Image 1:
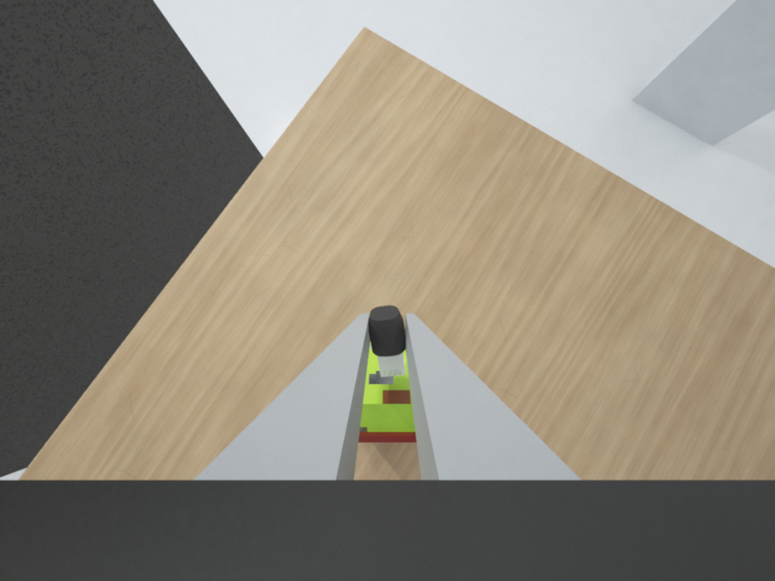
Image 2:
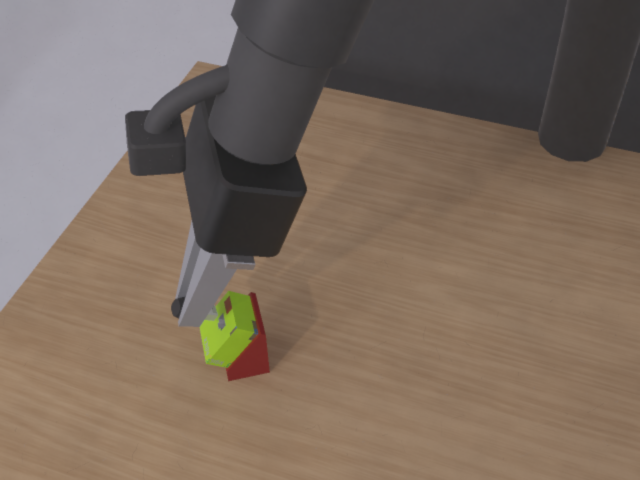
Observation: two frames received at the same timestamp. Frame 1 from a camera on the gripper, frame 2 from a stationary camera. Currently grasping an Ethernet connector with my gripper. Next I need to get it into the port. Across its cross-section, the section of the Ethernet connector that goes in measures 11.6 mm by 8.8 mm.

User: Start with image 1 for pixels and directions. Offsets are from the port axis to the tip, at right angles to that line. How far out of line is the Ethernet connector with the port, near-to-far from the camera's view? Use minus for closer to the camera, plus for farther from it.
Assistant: -2 mm
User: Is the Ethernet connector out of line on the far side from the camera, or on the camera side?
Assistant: On the camera side, 2 mm.
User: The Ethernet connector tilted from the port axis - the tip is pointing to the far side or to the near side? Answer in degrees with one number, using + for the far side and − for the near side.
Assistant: -0.5
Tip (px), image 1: (392, 371)
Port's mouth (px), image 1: (381, 379)
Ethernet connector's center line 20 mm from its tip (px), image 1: (387, 337)
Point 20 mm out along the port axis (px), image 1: (380, 347)
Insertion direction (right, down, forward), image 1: [0.00, 0.88, 0.48]
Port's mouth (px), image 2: (222, 321)
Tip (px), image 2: (214, 312)
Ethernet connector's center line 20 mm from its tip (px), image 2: (191, 309)
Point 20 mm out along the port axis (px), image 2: (198, 316)
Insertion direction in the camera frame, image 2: [0.79, 0.25, 0.56]
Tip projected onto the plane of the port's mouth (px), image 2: (222, 314)
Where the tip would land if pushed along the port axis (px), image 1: (392, 382)
